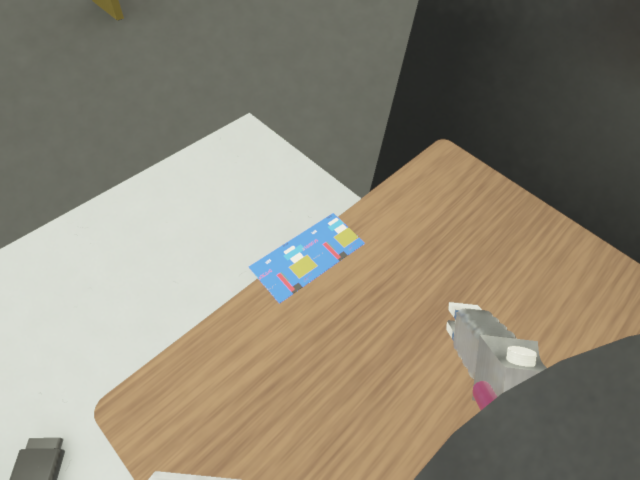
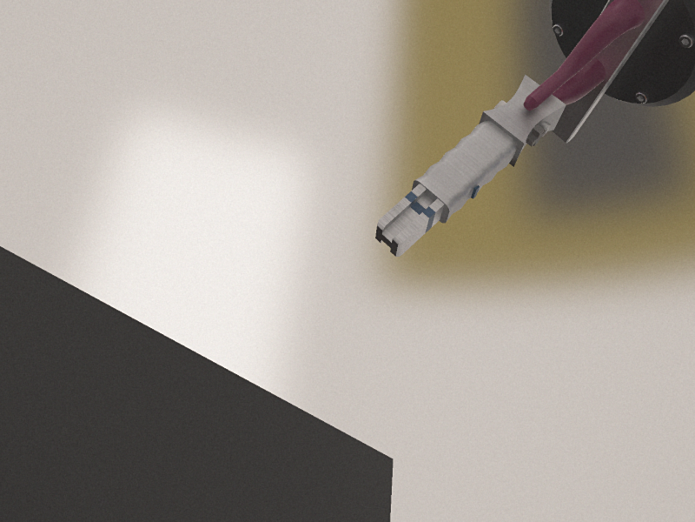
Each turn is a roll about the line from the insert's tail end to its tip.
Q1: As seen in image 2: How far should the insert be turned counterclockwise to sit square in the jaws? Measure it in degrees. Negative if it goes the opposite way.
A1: -4

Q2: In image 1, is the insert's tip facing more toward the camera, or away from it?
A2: Away
